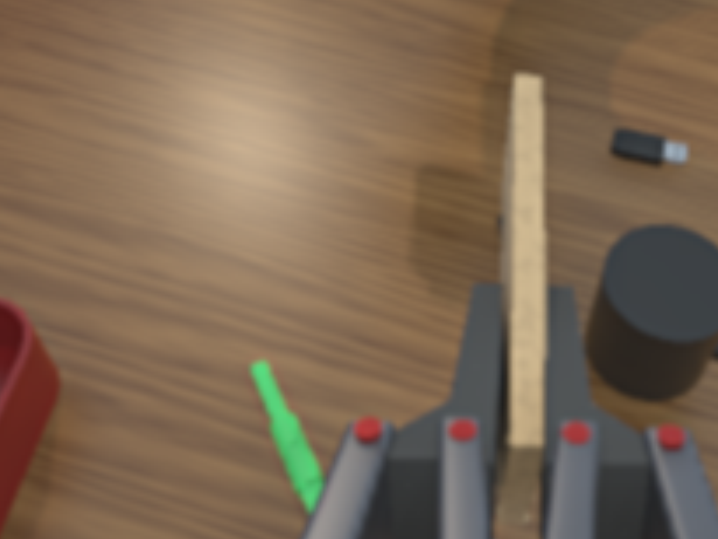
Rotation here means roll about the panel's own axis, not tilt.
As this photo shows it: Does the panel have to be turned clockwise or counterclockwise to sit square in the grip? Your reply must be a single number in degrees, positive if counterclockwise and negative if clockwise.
5
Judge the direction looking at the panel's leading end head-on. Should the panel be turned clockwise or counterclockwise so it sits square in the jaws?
Clockwise
